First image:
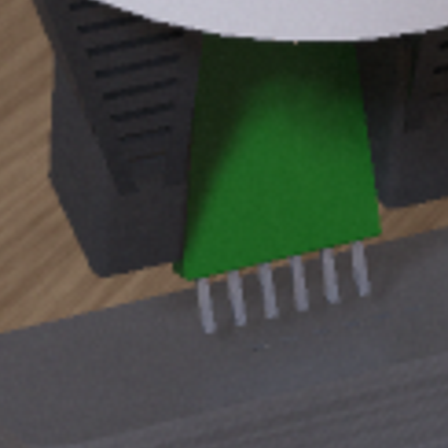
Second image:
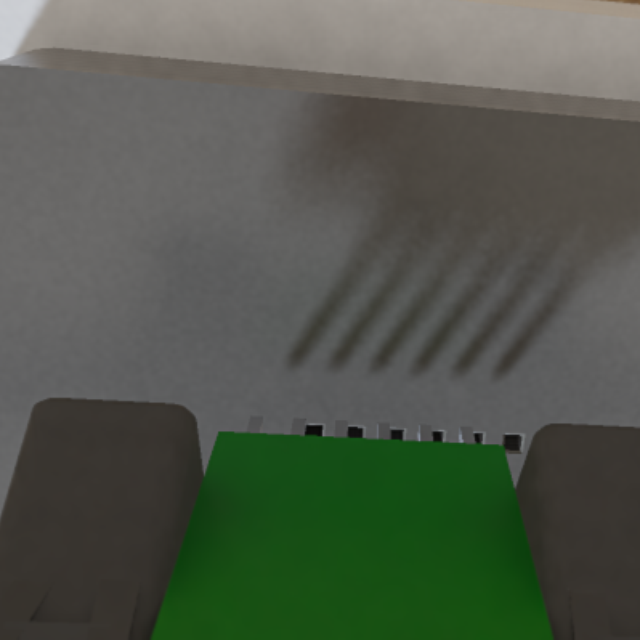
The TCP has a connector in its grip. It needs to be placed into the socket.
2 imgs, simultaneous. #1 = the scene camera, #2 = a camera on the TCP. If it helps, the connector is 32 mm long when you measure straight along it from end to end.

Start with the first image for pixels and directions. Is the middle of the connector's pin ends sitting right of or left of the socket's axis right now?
left
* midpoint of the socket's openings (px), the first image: (337, 327)
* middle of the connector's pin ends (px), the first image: (286, 312)
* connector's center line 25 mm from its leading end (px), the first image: (253, 84)
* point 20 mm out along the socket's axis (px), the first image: (311, 146)
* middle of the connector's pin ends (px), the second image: (362, 427)
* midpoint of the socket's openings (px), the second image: (414, 438)
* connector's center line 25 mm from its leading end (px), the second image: (357, 606)
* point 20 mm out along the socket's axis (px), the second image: (424, 571)
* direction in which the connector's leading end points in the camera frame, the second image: [-0.10, -0.28, 0.95]
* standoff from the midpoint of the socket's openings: 2.4 mm
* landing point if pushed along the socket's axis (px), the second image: (362, 414)
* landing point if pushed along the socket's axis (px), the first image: (289, 333)
